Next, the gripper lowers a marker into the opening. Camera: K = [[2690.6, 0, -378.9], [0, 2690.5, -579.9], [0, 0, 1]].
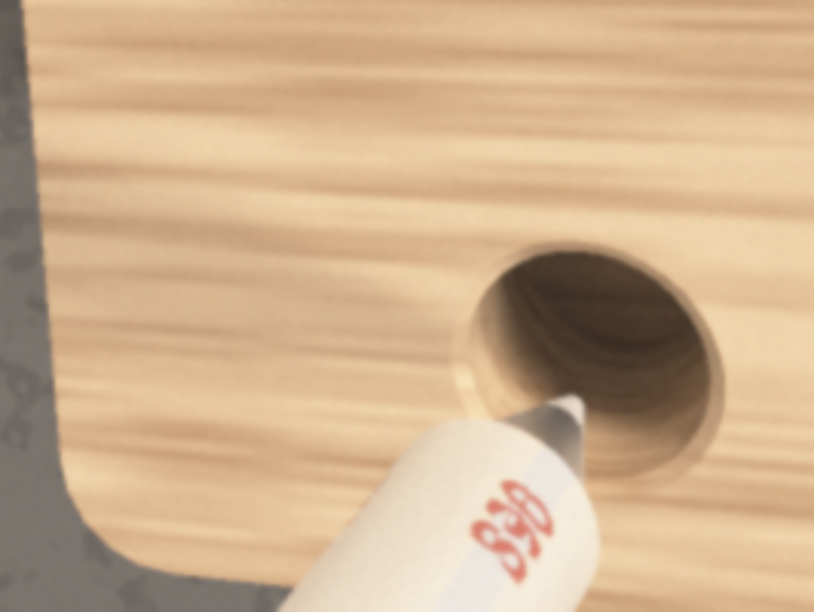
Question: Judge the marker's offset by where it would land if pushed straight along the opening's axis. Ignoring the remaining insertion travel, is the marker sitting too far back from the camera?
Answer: Yes.

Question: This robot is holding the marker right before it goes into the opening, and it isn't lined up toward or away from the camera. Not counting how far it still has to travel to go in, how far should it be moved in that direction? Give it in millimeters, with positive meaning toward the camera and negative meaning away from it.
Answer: +1.2 mm

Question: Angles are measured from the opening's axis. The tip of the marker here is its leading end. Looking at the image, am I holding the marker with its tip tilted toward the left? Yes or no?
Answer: No

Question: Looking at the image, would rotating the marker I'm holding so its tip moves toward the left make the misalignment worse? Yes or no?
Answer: No

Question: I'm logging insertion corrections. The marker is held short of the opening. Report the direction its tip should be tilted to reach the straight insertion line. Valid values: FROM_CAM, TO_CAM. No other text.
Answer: FROM_CAM

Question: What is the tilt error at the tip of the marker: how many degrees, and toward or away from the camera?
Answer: 4° toward the camera

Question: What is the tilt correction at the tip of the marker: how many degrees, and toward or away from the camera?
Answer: 4° away from the camera
